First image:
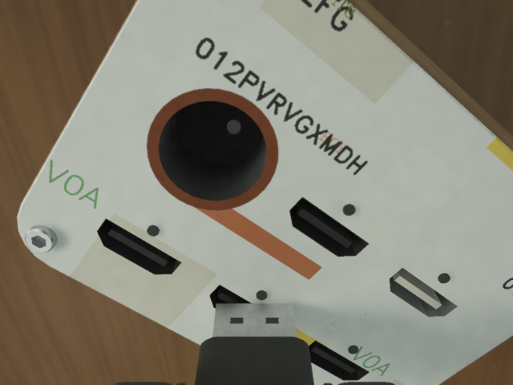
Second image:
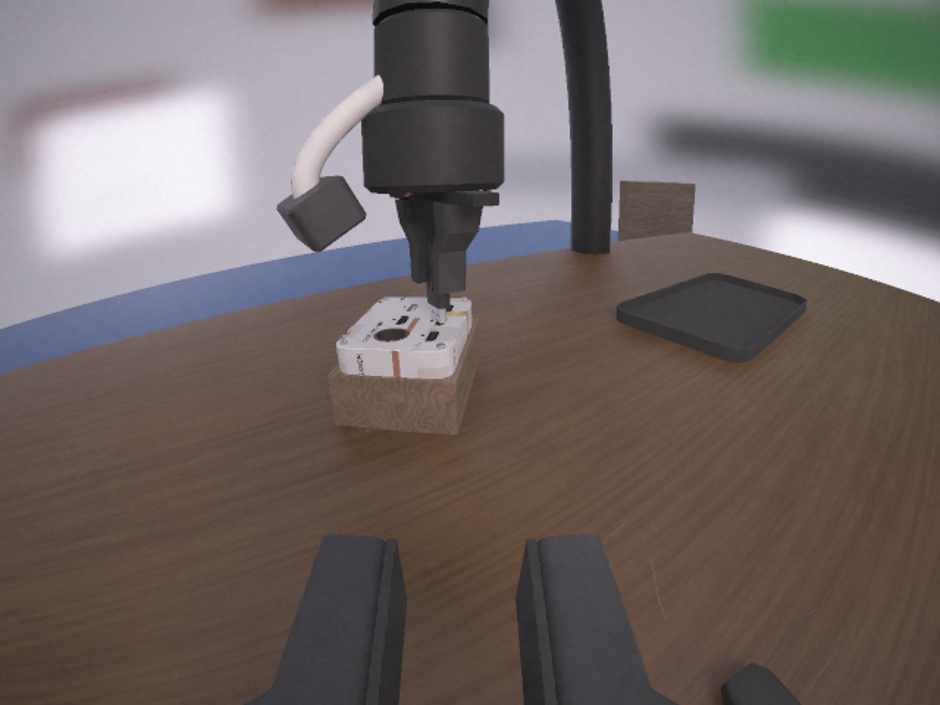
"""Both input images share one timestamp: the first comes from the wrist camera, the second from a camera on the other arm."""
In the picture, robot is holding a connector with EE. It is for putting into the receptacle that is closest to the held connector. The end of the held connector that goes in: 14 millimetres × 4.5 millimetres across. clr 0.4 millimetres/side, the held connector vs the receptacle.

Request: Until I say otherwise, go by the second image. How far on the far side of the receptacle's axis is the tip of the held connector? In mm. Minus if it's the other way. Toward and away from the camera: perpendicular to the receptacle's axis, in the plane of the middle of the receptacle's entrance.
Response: 1.7

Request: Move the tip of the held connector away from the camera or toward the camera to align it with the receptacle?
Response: Toward

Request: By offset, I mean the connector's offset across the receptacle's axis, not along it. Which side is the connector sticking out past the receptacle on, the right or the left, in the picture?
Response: left

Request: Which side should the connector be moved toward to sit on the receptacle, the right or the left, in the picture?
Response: right

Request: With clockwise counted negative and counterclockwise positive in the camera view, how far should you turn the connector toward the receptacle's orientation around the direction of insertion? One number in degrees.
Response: -37°

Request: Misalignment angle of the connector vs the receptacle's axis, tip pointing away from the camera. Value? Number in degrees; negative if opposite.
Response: -1
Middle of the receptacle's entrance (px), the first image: [243, 311]
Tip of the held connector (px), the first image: [254, 311]
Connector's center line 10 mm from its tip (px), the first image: [254, 357]
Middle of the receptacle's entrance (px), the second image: [441, 321]
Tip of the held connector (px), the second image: [439, 319]
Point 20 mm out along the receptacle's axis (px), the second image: [439, 287]
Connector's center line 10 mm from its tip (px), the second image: [438, 303]
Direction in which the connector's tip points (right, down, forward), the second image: [0.02, 0.93, 0.37]
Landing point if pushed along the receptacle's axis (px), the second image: [439, 320]
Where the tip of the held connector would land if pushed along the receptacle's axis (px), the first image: [254, 310]

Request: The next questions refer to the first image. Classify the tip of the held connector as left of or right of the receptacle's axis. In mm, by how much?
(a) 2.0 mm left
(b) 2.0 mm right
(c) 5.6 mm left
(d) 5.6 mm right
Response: b
